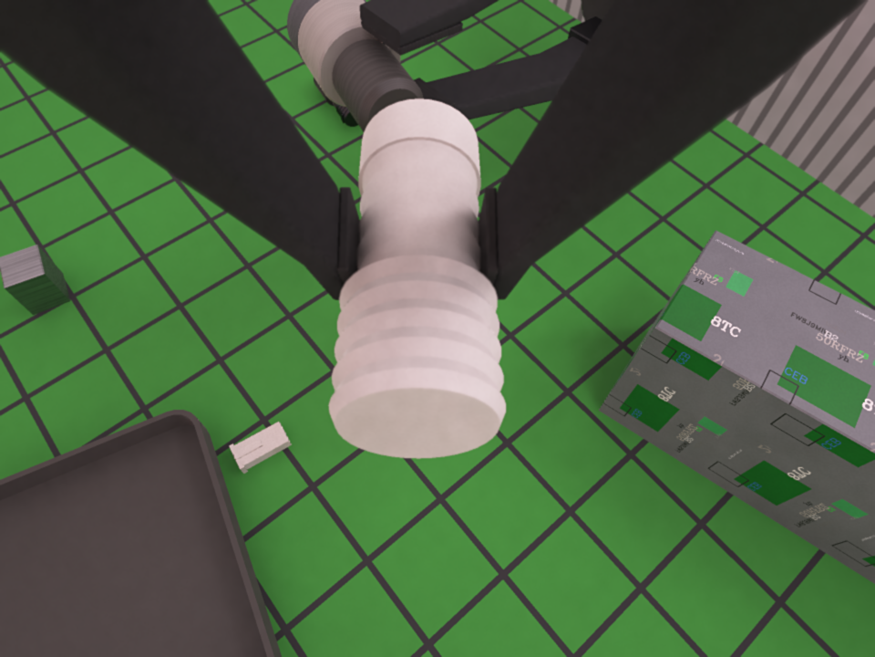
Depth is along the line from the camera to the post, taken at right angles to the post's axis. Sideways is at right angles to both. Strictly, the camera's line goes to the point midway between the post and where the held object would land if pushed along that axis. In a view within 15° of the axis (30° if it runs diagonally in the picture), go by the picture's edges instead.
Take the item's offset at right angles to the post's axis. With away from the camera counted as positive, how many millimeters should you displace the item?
1.8 mm
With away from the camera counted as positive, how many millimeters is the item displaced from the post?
-1.8 mm
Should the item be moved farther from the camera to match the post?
Yes
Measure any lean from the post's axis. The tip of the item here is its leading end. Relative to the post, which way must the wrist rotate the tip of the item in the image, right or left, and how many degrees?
Left, 23 degrees
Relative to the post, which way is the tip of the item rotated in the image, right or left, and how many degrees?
Right, 23 degrees
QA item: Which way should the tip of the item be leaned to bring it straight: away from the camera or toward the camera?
The tip should be leaned 12° toward the camera.
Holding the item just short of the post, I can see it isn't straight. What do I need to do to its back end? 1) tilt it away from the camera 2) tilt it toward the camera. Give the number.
1
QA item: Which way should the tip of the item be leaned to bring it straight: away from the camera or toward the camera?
The tip should be leaned 12° toward the camera.
